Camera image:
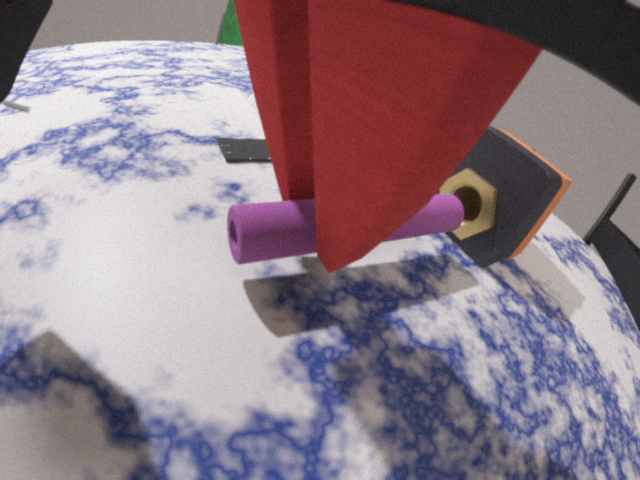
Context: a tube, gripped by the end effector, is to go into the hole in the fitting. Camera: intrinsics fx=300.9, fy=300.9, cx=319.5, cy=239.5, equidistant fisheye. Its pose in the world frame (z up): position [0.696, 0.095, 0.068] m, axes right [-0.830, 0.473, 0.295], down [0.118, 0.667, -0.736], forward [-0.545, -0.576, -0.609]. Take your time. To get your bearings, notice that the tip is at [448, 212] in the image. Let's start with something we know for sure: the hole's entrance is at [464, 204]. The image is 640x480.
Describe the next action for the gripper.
Tilt the tube's back end 4° closer to the camera, pivoting on its tip. Shift the tube 3.1 mm up in the image and 2.7 mm farther from the camera. Then push it straight in.
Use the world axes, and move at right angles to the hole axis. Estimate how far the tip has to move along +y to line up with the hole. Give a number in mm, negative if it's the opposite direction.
-4.1
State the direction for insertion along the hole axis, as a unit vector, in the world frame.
[-1.00, 0.00, 0.00]
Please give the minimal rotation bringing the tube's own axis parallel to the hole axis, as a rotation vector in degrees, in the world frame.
[0, -3, 3]
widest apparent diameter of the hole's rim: 37 px
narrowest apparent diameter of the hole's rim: 31 px
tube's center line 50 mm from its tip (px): [354, 221]
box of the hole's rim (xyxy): [449, 186, 480, 222]
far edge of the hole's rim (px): [449, 205]
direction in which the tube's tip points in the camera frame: [0.87, -0.12, 0.48]
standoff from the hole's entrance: 19.5 mm
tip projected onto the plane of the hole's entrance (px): [469, 210]
